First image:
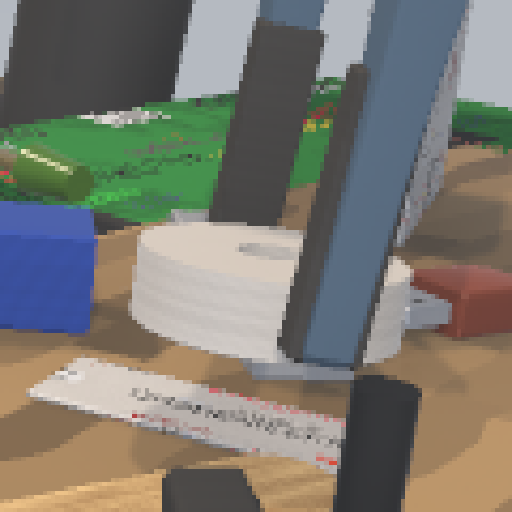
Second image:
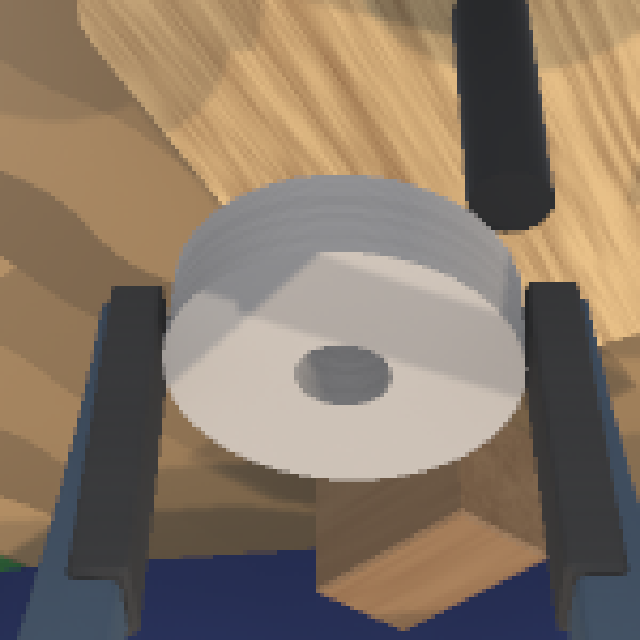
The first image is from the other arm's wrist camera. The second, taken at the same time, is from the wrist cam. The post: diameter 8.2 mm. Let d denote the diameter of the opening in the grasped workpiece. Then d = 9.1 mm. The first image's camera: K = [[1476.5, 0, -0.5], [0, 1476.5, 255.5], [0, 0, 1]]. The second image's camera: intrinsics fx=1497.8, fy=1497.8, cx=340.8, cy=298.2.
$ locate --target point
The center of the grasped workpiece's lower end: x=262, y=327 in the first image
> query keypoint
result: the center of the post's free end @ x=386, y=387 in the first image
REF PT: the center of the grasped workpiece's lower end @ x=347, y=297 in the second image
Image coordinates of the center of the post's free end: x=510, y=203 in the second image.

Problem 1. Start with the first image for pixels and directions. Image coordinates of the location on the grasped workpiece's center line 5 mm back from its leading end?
x=268, y=288
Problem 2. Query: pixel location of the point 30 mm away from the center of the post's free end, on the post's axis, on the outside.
x=427, y=137
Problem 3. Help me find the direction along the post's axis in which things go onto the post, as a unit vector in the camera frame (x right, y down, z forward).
[-0.08, 0.96, 0.27]
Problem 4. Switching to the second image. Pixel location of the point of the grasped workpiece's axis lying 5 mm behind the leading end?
x=345, y=337
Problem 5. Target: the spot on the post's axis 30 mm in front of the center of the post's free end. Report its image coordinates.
x=540, y=475
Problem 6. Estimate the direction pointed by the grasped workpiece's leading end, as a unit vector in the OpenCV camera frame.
[0.05, -0.75, 0.66]
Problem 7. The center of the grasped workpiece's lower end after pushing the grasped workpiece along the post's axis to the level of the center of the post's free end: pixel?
x=347, y=283
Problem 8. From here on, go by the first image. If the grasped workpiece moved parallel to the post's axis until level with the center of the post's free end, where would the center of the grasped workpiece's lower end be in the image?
x=261, y=340
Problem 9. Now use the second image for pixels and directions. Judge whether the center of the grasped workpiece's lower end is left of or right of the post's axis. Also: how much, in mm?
Left, 15.9 mm
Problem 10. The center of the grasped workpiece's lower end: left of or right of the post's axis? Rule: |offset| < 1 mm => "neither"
Left
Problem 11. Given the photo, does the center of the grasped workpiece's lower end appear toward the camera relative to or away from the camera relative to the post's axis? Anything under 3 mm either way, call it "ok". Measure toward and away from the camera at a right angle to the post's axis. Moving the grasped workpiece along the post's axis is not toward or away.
Away
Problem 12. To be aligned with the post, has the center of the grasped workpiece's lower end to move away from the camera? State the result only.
No
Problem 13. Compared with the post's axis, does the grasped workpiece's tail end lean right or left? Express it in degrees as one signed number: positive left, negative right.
3
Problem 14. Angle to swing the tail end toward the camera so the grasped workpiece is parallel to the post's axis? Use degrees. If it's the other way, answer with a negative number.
-1
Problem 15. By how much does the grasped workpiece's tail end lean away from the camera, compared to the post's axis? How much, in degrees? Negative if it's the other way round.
-1
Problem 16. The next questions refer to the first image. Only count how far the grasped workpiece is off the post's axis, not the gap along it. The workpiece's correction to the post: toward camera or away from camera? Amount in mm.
Toward camera, 10.4 mm.
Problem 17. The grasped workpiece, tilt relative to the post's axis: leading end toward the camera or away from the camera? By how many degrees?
Toward, 3 degrees
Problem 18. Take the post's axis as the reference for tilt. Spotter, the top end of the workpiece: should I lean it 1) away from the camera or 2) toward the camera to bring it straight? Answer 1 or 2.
2
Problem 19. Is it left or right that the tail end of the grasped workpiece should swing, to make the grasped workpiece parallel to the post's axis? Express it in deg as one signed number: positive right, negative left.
0
